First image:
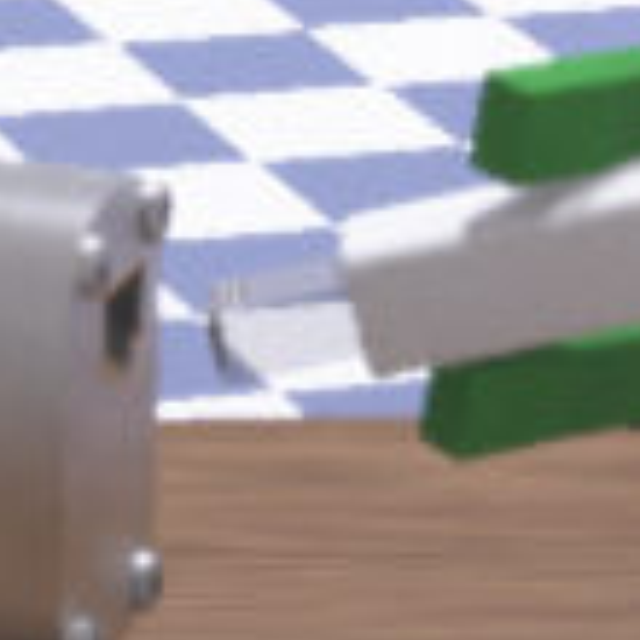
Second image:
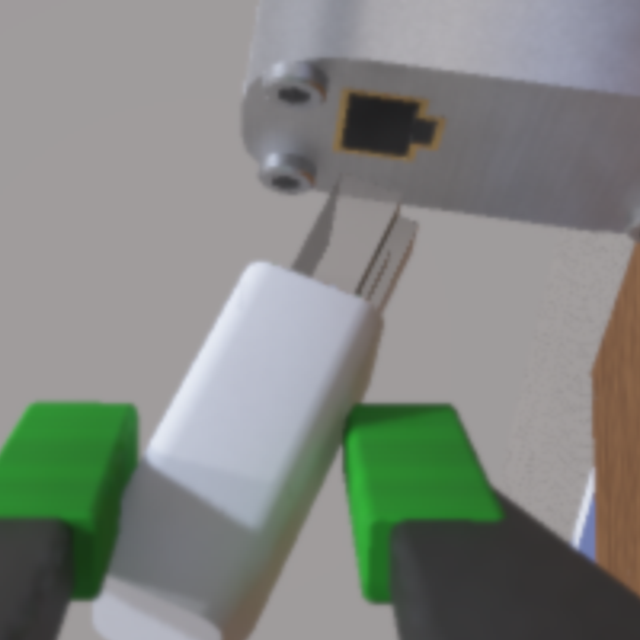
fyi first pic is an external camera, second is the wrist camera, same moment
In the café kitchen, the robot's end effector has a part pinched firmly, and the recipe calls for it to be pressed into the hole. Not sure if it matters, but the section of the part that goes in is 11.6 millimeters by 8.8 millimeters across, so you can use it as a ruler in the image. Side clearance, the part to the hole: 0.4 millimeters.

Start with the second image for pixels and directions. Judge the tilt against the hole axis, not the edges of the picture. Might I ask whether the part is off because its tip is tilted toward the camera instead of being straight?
No
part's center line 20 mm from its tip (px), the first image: (404,288)
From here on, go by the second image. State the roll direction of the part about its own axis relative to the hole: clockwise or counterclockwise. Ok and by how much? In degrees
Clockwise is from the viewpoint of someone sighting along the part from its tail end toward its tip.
1° counterclockwise
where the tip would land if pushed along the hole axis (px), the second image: (378,129)
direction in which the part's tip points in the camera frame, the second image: [0.41, -0.75, 0.52]
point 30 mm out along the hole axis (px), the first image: (401,350)
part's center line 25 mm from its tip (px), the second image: (271,403)
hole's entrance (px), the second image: (379,125)
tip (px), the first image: (215,330)
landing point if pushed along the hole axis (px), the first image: (119,318)
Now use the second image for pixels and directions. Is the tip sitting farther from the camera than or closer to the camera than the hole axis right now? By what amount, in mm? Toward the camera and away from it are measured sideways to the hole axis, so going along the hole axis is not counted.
0.8 mm farther
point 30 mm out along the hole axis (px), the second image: (342,394)
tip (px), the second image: (366,217)
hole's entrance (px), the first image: (122,315)
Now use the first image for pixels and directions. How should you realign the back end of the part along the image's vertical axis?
Tilt it down
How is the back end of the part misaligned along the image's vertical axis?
Tilted up
